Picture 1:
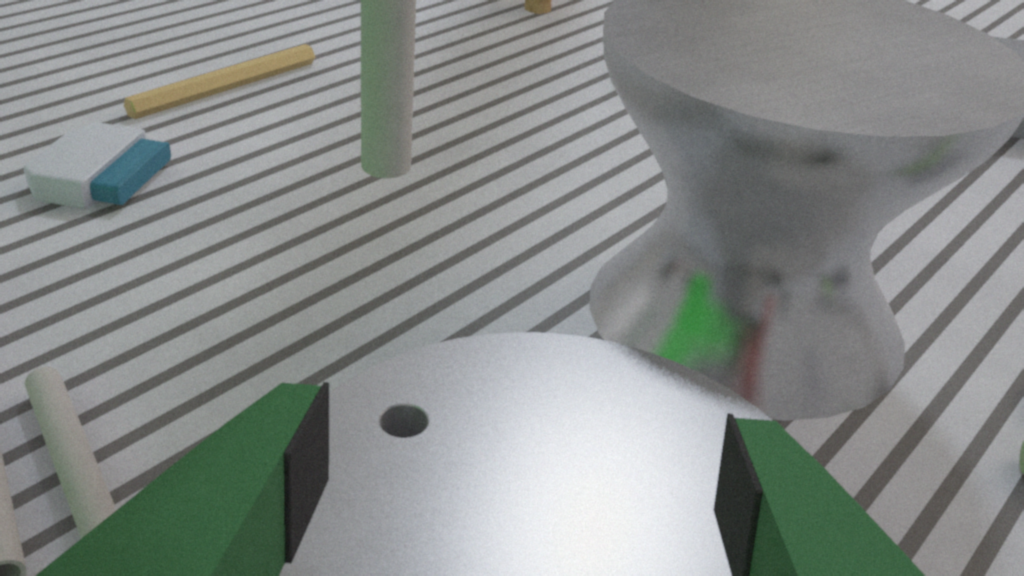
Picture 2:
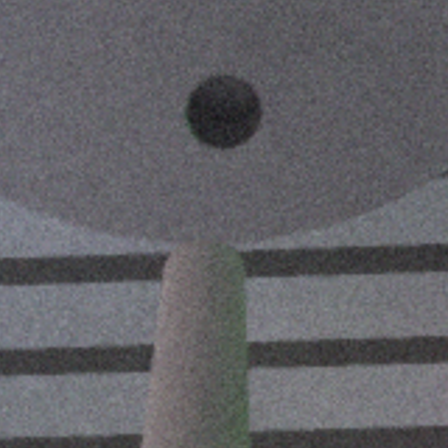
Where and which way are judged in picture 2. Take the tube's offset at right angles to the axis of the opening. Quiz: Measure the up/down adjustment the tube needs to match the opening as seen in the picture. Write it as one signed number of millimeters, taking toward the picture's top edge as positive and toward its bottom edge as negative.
+6 mm
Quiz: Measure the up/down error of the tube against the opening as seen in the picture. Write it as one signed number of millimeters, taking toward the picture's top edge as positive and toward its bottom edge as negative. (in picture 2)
-6 mm
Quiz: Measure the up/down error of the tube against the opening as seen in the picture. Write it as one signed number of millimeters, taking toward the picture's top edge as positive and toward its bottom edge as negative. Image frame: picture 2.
-6 mm
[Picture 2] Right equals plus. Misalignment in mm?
-1 mm
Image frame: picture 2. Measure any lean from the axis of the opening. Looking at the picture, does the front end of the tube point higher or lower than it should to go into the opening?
lower
